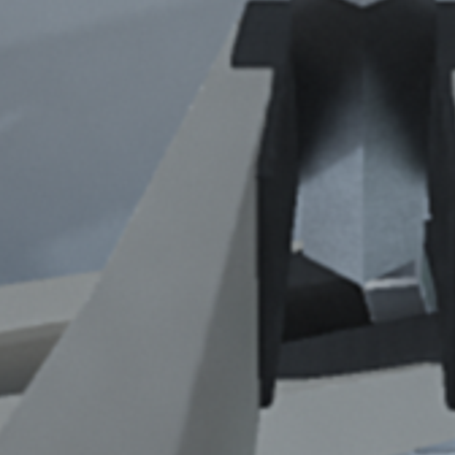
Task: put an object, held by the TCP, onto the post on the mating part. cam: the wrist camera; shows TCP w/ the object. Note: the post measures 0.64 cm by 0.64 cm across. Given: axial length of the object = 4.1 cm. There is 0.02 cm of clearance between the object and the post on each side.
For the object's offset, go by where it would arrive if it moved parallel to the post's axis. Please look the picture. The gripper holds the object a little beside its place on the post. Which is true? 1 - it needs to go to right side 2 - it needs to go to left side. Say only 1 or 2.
1
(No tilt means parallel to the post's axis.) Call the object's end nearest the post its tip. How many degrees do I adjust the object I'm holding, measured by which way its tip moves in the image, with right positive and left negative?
9.5°
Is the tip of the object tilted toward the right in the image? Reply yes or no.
no
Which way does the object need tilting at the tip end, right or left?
Right
